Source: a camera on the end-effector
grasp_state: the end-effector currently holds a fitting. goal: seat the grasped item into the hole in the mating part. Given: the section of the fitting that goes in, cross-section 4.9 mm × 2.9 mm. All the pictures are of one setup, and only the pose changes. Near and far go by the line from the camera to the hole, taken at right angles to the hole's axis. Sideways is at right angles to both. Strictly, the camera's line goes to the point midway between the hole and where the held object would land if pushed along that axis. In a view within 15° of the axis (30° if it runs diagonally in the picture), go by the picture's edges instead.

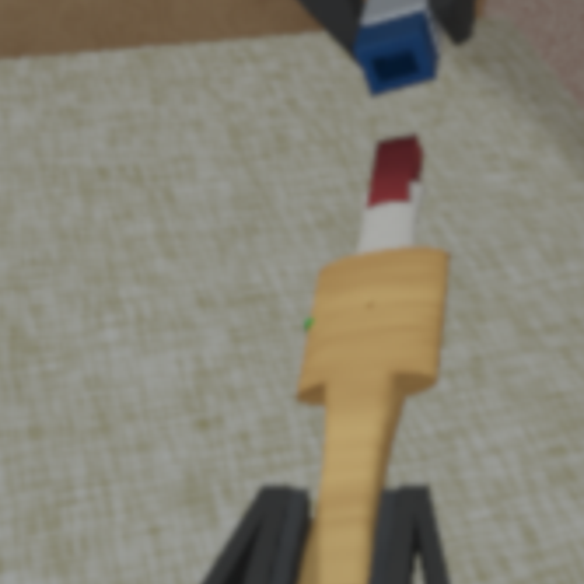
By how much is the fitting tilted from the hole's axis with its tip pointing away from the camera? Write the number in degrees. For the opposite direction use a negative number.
-18

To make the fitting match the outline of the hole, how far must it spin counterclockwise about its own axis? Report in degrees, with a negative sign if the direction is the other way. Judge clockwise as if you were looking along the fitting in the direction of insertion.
1

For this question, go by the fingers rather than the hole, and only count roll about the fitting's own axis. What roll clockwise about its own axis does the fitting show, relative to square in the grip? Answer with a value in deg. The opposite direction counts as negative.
-15

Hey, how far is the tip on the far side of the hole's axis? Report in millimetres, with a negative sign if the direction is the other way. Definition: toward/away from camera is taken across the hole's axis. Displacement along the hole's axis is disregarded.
4.6

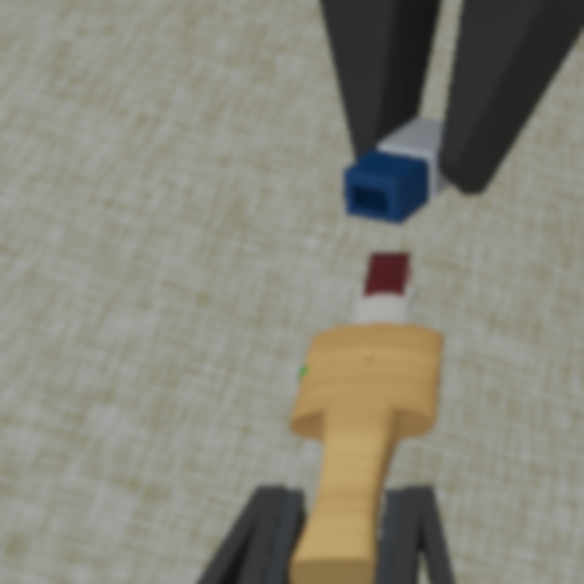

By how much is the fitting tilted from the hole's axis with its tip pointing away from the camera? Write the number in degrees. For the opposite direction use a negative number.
17

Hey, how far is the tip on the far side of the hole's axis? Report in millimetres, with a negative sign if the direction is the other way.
-6.1

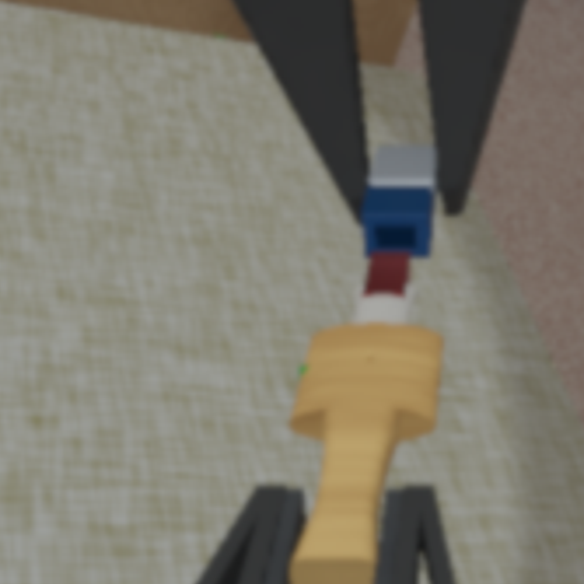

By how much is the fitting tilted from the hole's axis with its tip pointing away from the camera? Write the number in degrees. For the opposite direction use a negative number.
0

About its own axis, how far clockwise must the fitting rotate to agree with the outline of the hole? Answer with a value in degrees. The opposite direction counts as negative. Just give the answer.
0

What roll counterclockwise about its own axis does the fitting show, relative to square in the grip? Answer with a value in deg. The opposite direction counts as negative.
0

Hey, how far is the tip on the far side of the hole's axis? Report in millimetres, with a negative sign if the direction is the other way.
0.0

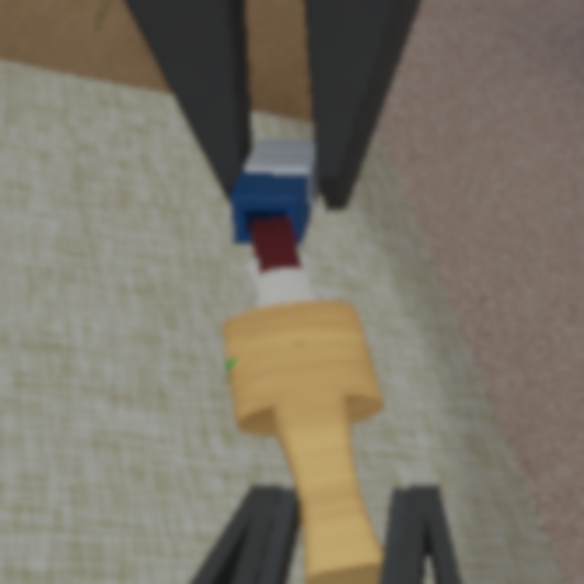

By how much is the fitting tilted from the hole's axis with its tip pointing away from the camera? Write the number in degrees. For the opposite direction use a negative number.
-3

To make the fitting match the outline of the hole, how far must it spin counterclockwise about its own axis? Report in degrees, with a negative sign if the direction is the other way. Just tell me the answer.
-1

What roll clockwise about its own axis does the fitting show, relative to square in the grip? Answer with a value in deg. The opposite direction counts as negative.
1

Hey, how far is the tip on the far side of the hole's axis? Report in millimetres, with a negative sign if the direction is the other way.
-1.4

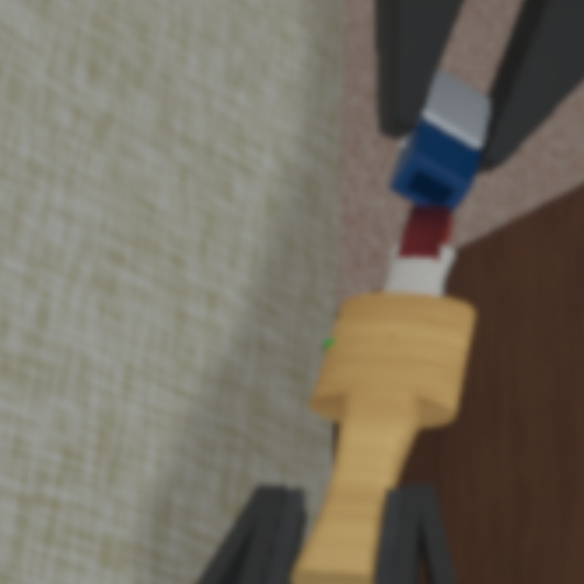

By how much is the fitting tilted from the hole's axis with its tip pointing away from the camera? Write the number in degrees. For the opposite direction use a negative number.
0

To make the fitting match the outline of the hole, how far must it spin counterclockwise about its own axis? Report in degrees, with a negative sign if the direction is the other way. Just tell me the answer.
-32

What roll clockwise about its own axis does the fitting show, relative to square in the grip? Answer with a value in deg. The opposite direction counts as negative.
0

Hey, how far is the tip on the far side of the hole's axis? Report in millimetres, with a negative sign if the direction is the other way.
0.6

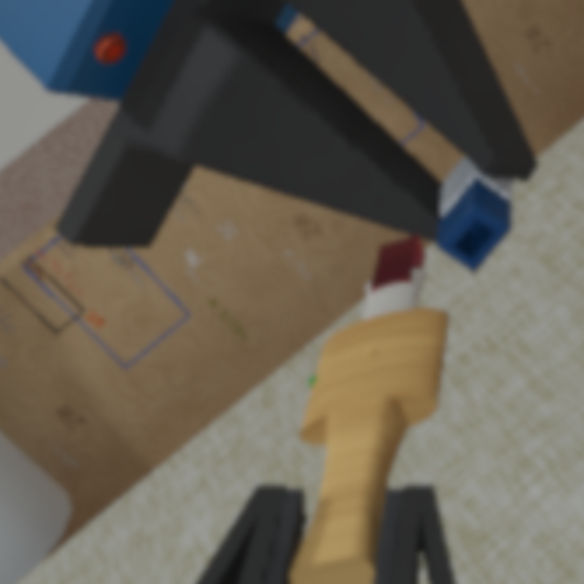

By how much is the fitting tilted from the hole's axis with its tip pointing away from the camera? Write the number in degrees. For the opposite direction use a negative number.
-2

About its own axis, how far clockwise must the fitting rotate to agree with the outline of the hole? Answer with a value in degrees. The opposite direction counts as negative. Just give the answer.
-35

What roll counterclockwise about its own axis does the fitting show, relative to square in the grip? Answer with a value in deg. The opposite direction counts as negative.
18

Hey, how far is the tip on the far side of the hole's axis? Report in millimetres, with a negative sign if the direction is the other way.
-5.3

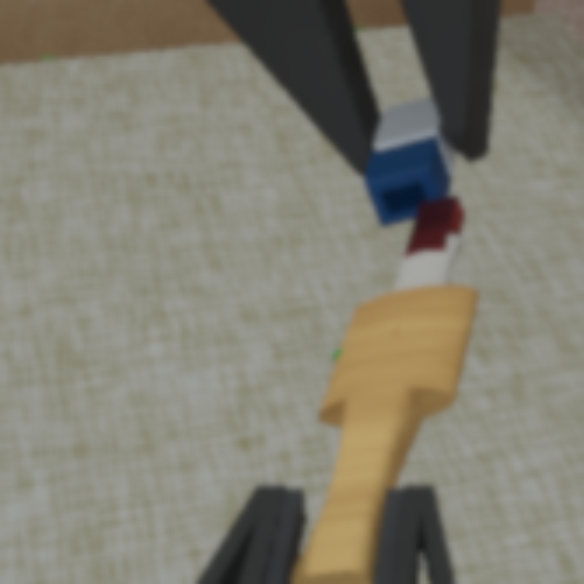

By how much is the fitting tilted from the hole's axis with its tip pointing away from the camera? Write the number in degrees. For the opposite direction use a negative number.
-7

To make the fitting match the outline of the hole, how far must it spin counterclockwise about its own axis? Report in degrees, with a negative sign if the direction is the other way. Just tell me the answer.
0

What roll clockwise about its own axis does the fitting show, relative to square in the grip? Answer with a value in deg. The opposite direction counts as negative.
-17

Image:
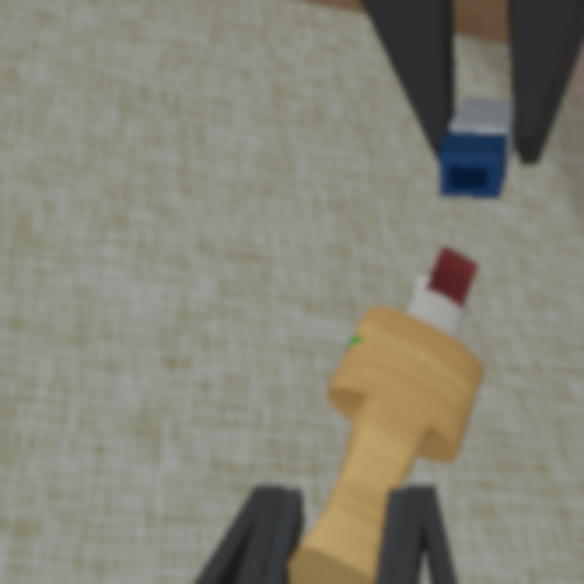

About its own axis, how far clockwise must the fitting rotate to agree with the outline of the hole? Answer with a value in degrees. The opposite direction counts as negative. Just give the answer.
-29

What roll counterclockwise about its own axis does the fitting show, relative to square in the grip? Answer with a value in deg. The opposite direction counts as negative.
-29

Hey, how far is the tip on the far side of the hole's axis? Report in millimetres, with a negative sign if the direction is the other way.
-1.2
